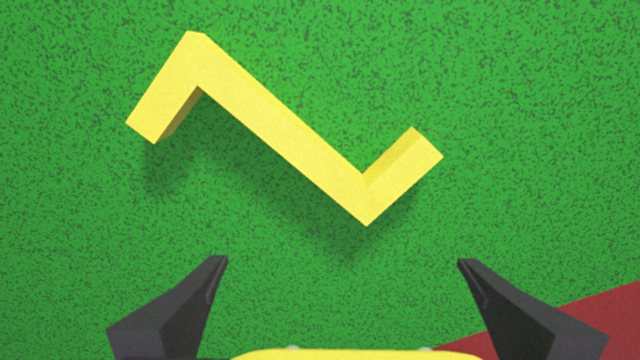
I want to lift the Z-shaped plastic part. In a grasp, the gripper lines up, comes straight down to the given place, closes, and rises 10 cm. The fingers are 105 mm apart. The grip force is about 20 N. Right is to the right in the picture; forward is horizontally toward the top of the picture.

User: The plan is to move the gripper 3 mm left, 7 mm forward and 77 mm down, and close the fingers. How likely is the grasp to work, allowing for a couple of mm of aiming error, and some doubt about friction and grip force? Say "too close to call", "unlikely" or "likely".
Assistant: unlikely
